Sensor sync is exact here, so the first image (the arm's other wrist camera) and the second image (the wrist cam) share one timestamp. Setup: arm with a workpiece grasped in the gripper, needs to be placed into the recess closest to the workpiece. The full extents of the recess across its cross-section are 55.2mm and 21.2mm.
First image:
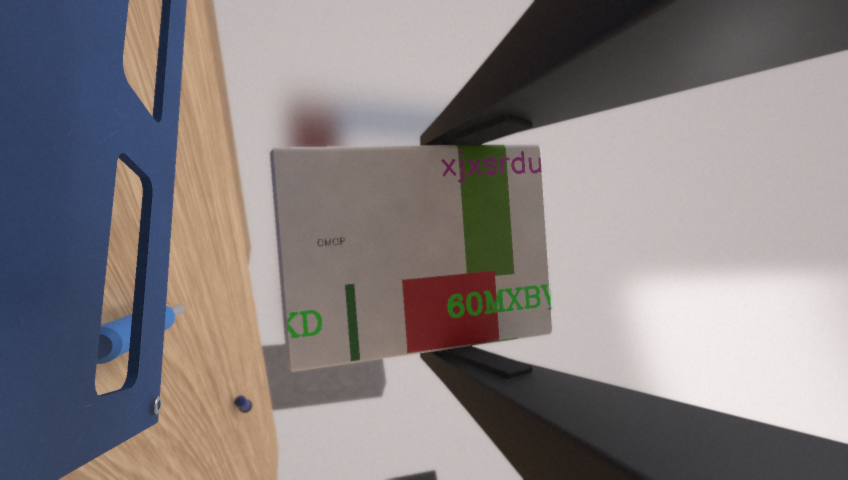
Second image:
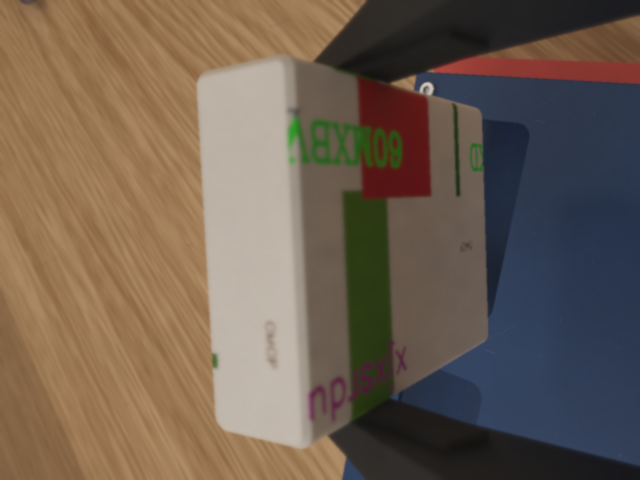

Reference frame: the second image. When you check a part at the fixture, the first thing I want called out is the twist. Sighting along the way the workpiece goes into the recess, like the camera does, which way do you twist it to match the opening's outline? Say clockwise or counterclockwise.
clockwise
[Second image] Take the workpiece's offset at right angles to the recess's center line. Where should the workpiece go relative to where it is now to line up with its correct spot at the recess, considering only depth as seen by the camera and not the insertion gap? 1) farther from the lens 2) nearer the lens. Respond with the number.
1
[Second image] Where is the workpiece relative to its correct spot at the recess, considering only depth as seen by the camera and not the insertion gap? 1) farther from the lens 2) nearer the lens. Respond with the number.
2
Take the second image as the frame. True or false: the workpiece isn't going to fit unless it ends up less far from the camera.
False
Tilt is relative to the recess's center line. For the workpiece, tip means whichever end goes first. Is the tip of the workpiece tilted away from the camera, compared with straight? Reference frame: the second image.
Yes
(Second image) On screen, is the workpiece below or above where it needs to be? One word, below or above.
below
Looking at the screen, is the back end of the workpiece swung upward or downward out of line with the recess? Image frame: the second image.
downward
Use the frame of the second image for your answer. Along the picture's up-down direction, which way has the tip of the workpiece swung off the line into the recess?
Upward
